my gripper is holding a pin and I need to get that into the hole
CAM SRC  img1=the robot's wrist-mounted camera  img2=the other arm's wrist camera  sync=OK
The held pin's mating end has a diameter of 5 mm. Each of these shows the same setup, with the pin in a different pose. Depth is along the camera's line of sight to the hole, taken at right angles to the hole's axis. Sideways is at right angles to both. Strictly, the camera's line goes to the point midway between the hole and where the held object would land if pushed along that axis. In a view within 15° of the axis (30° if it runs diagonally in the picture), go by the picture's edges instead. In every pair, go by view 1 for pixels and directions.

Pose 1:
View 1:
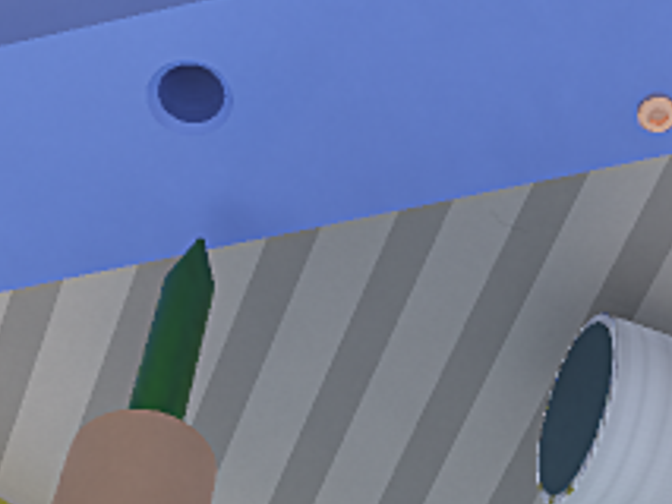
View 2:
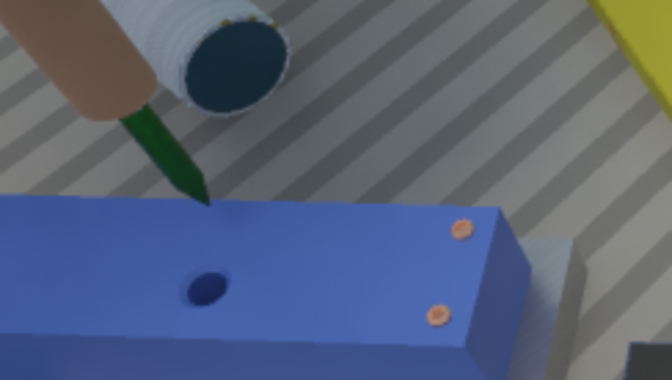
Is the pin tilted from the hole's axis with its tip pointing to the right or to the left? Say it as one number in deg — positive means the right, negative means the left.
-1

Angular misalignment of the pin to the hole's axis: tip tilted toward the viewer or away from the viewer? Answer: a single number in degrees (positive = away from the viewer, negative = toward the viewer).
-2

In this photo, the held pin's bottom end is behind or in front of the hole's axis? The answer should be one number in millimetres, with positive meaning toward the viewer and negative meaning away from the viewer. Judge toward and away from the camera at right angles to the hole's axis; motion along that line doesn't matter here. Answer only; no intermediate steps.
-10

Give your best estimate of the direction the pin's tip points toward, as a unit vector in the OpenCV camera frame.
[0.01, -0.45, 0.89]

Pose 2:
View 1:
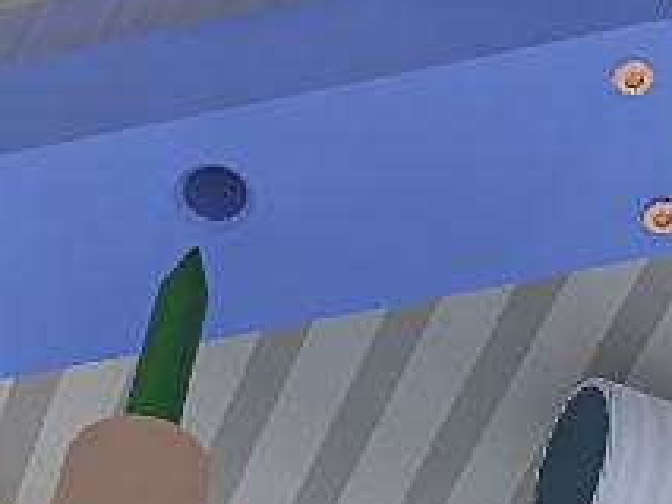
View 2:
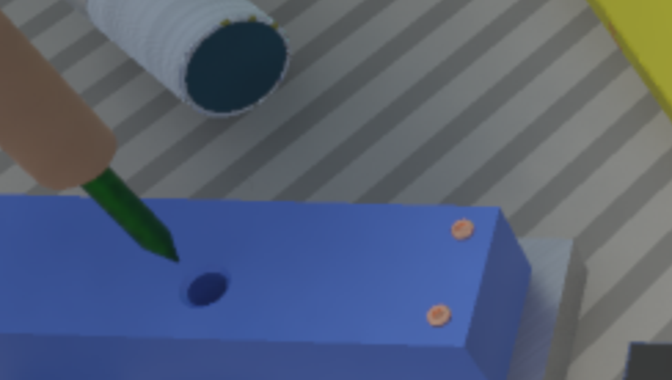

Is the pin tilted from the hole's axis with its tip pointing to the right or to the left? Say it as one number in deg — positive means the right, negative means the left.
0

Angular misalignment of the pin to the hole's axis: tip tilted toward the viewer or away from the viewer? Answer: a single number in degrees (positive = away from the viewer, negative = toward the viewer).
0

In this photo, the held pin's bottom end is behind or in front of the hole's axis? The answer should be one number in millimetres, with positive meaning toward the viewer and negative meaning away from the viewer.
0

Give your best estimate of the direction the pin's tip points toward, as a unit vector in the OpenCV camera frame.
[0.00, -0.44, 0.90]

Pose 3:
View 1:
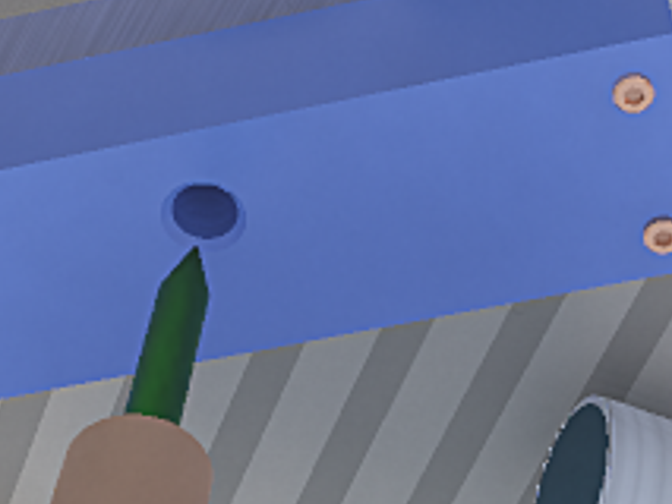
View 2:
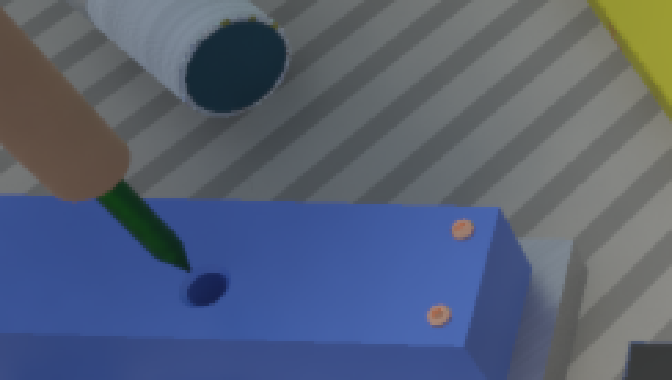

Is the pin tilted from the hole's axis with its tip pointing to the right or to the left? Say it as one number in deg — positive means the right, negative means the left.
0

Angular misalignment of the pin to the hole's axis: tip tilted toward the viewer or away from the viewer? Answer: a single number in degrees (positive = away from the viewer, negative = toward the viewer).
0

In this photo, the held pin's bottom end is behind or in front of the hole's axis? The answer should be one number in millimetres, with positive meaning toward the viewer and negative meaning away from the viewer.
0

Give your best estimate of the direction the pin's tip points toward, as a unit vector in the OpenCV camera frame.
[0.00, -0.44, 0.90]

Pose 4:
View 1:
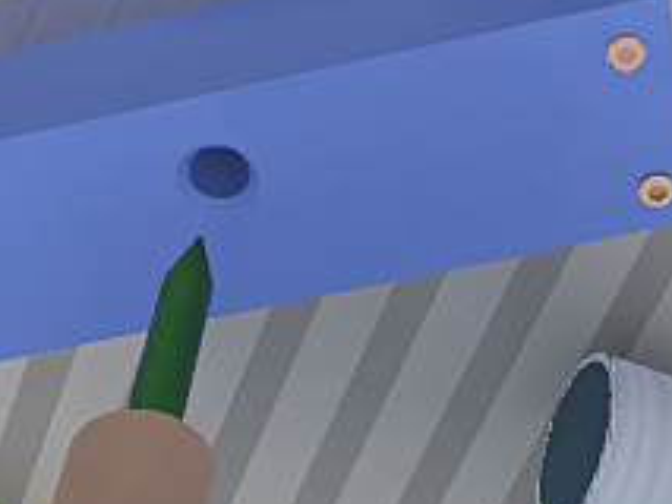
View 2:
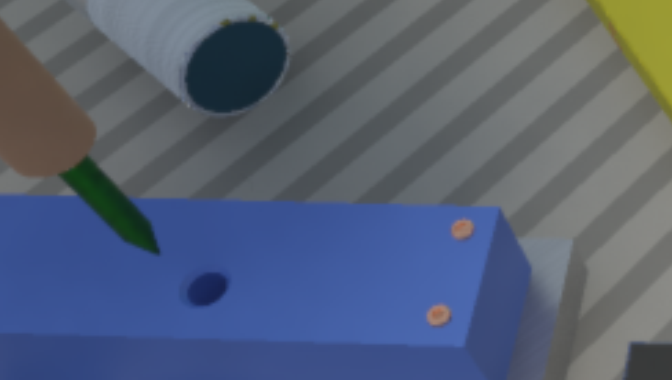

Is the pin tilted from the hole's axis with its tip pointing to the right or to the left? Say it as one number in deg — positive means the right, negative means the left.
0

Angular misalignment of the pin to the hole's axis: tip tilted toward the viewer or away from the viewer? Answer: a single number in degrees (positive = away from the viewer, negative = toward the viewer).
-1

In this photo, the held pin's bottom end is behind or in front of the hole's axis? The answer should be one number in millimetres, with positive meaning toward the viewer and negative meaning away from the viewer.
2

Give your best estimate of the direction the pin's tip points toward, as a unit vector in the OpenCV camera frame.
[0.01, -0.45, 0.89]

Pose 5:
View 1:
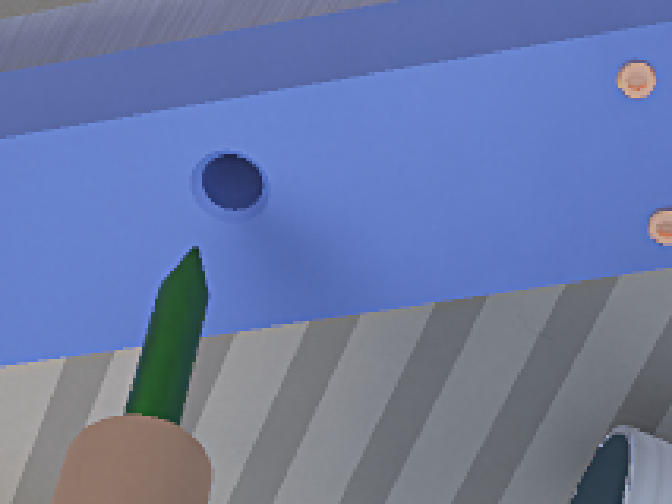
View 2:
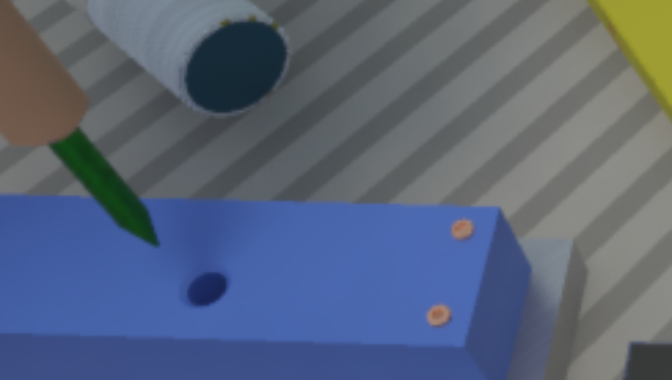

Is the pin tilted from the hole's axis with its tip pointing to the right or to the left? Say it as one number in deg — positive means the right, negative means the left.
-7

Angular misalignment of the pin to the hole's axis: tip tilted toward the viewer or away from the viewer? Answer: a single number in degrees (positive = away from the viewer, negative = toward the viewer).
-3

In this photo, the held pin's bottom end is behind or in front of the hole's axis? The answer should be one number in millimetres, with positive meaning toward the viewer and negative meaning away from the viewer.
1

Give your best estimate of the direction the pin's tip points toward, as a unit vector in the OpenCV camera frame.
[0.00, -0.44, 0.90]
